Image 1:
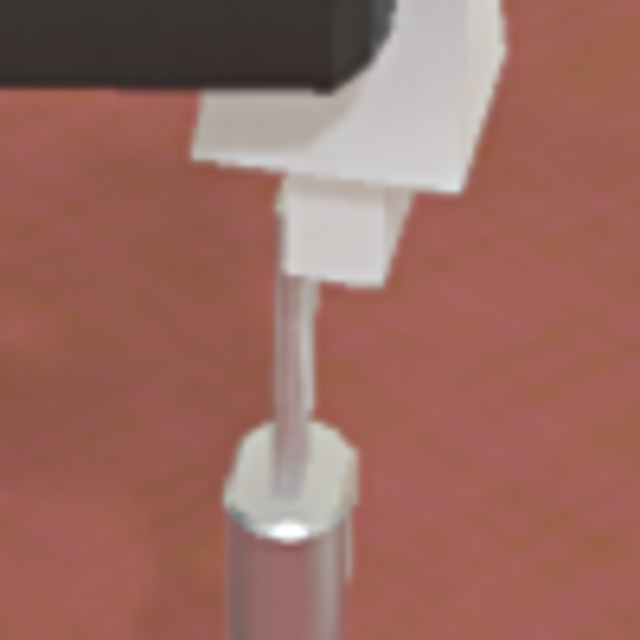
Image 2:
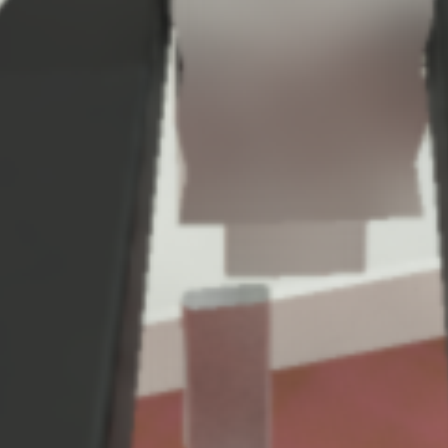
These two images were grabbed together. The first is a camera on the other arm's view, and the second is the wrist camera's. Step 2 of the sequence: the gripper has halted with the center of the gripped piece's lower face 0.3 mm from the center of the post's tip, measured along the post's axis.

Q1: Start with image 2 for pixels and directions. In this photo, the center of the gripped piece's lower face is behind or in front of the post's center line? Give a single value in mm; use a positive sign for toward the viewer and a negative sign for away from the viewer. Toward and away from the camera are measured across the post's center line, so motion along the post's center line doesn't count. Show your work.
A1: Image 2: lower end at (294, 252), post at (226, 295)
Image 1: lower end at (348, 237), post at (298, 189)
Let g be the gap along the axis, d the offset away from image 2's camera, and s the offset to the right in image 2
s ≈ 5.6 mm
In image 2 it looks 3.5 mm out along the axis: 0.74 g + 0.67 d - 0.02 s = 3.5
In image 1 it looks 3.5 mm across the axis (right is positive): 0.97 d - 0.24 s = 3.5
Solving: g = 0.4 mm, d = 5.0 mm
So: -5.0
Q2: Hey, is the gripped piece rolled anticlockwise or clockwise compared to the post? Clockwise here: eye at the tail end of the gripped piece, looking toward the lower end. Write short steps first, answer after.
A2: Across its lower end, its midline runs from (223, 254) to (363, 249)
Matched to the post, that would run from (224, 258) to (363, 245)
So it's rolled about 5° clockwise
So: clockwise
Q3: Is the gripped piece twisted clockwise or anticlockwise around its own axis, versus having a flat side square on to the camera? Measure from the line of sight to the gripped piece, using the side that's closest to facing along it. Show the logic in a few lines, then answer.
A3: Across its lower end, its midline runs from (223, 254) to (363, 249)
Square to the camera, that would run from (223, 251) to (364, 252)
So it's rolled about 4° anticlockwise
So: anticlockwise
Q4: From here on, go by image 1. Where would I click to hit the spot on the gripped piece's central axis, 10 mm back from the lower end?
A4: (353, 109)
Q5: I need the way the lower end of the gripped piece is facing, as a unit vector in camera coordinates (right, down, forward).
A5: [-0.01, 0.84, 0.54]
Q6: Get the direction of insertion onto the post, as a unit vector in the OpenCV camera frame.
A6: [-0.01, 0.84, 0.54]
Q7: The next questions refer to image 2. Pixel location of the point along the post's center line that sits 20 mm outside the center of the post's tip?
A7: (223, 100)
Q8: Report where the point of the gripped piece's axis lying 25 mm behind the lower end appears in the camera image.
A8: (296, 5)
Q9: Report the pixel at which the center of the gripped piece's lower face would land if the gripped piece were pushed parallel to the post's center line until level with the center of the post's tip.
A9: (294, 254)
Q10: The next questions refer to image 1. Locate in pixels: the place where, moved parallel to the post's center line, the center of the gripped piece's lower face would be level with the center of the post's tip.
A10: (348, 241)
